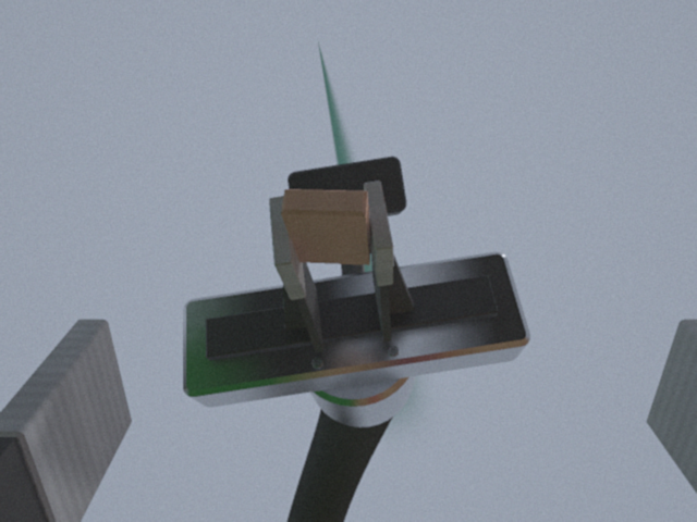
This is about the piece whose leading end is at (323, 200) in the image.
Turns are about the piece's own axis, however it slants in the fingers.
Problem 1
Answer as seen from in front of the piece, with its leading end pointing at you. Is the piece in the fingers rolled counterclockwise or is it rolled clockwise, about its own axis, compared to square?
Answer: Clockwise
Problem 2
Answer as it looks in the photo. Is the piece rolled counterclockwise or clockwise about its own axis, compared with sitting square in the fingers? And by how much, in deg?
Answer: Clockwise, 12 degrees
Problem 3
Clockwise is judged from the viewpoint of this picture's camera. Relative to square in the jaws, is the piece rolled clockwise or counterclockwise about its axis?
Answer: Clockwise
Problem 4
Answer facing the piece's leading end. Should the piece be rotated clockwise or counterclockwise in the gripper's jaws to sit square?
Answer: Counterclockwise
